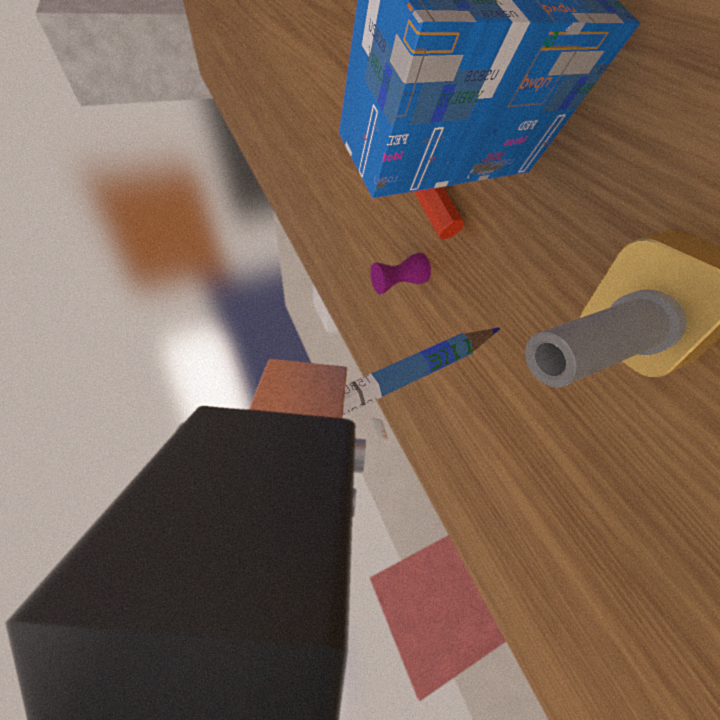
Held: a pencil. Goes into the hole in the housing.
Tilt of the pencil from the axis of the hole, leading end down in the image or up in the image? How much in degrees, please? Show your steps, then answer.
Leading end at (499, 328)
30 mm back along its center line: (418, 365)
If it were straight, that would be at (413, 357)
The difference has a component of 9.7 px down in the image
At about 3.65 px/mm, that's 9.7 / 3.65 = 2.7 mm
Its rear end leans asin(2.7 / 30) = 5° that way, so its leading end points up in the image
So: 5 degrees up
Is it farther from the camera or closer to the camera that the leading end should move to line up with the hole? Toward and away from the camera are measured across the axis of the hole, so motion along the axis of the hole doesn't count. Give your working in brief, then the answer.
Leading end at (499, 328), hole at (547, 360)
Gap along the axis ≈ 2.1 mm
Pushed straight in, it lands at (504, 326)
Its miss has a component of 26.1 px farther from the camera
Scale that way ≈ 2.66 px/mm
Offset = 26.1 / 2.66 = 9.8 mm
So: Closer
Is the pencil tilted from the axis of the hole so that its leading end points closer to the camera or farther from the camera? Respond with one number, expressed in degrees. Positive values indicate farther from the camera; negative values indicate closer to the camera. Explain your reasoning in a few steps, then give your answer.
If it were straight, the pencil would be seen about 49° from end-on
It's seen about 48° from end-on
Its rear end leans 49 - 48 = 1° closer to the camera, so its leading end points farther from the camera
So: 1
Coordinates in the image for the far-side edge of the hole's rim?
(534, 363)
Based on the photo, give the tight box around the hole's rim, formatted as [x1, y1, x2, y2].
[533, 343, 563, 376]
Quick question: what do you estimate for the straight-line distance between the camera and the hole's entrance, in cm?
10.5 cm
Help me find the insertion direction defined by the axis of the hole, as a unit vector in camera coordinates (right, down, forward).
[0.91, -0.29, 0.30]
